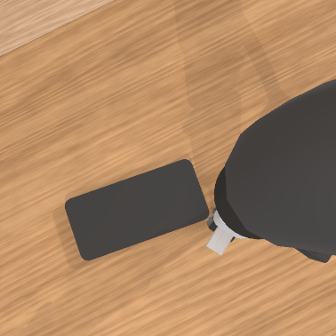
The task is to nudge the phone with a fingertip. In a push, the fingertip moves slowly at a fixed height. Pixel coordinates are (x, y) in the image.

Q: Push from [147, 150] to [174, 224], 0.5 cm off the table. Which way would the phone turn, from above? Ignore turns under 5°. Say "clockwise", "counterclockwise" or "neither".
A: clockwise
